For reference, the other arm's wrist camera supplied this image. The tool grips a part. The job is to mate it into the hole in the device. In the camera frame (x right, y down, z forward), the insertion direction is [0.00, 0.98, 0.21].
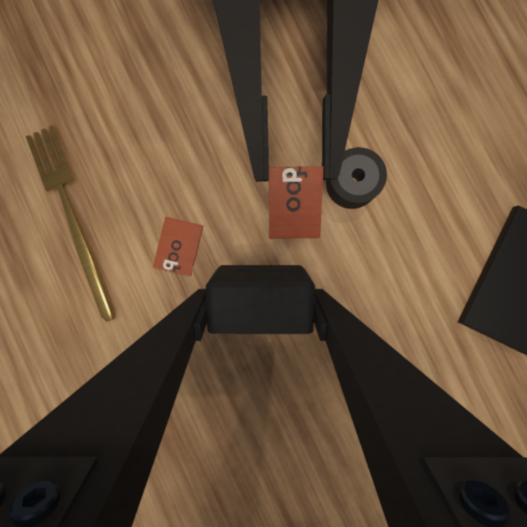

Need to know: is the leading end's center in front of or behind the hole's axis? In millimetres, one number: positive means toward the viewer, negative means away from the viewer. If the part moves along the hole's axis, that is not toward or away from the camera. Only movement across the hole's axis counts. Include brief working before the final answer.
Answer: Leading end at x=294, y=238, hole at x=268, y=270
Gap along the axis ≈ 11.2 mm
Pushed straight in, it lands at x=294, y=261
Its miss has a component of 9.0 px away from the viewer
Scale that way ≈ 0.45 px/mm
Offset = 9.0 / 0.45 = 20.0 mm
So: -20.0

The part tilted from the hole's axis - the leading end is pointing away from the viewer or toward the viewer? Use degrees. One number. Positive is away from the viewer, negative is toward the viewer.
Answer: +5
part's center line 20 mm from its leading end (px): x=295, y=194
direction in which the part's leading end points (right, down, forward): [0.01, 0.96, 0.29]
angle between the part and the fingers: 7 degrees
